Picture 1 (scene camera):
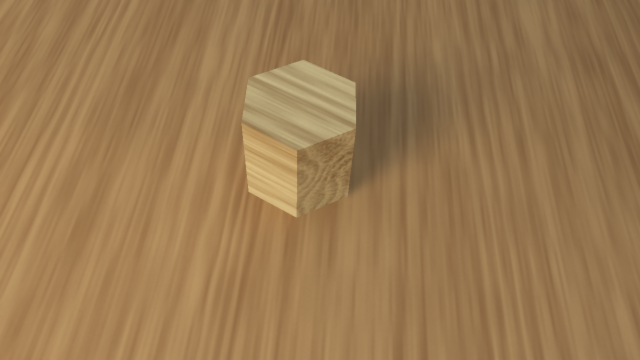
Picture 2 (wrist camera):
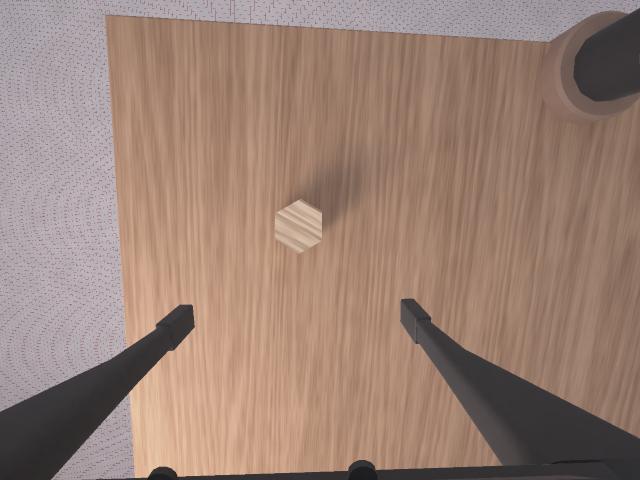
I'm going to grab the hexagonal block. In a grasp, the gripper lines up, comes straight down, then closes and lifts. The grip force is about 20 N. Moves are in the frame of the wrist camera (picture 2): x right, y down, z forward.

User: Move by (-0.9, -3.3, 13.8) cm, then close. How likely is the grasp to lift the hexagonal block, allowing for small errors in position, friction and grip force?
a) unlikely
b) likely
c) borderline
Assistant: c
